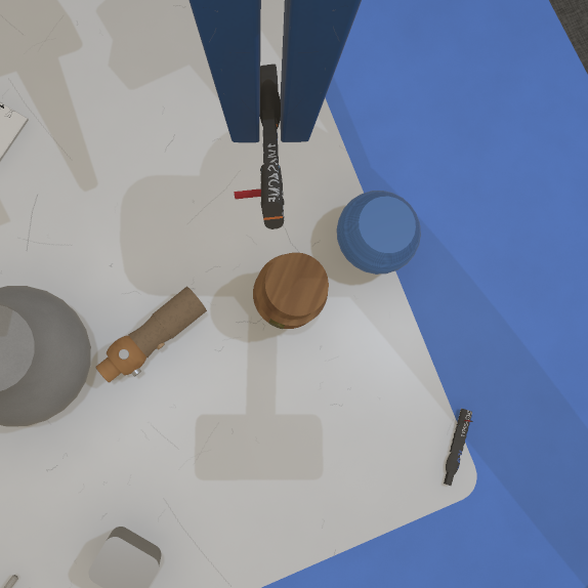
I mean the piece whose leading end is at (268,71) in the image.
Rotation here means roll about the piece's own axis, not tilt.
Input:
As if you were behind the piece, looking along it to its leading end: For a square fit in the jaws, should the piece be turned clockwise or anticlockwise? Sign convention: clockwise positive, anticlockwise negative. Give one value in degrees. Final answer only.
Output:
8
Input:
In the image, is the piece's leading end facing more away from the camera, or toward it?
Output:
away
